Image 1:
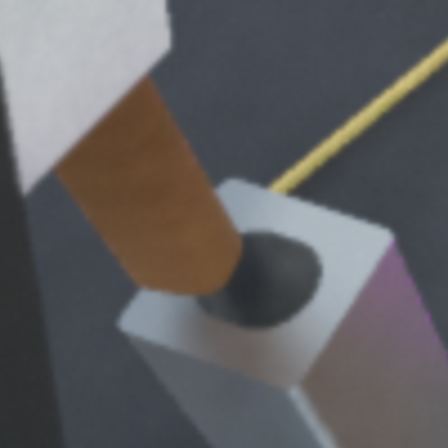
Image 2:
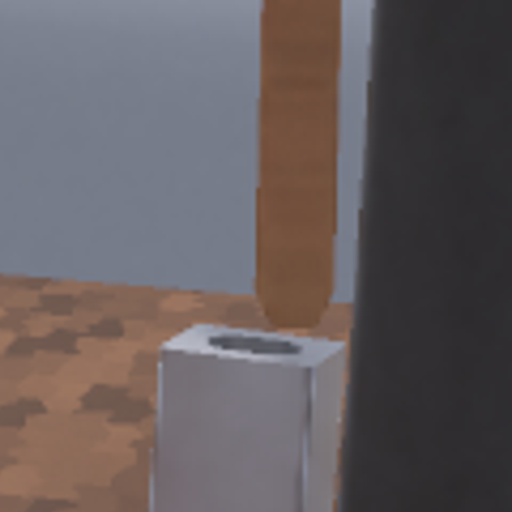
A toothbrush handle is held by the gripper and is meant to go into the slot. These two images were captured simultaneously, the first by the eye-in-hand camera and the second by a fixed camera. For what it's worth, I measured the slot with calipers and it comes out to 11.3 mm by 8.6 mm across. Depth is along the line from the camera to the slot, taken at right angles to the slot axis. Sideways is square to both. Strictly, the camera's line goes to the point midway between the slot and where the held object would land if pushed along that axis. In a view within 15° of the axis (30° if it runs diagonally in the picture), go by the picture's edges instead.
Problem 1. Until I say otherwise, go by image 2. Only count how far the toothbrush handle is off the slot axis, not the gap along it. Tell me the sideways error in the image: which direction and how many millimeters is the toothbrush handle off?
Right, 4.3 mm

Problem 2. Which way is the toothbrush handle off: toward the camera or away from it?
Away from the camera, 1.0 mm.

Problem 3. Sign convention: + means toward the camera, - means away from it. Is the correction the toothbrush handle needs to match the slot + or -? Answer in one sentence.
The correction is +.

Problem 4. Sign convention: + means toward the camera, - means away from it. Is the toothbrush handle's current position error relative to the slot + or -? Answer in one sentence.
The error is -.

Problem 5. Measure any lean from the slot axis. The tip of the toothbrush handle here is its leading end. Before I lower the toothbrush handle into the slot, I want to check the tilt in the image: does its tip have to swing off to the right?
No

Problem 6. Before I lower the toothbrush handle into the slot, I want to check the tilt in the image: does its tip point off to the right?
Yes

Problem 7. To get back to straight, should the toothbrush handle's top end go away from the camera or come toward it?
Toward
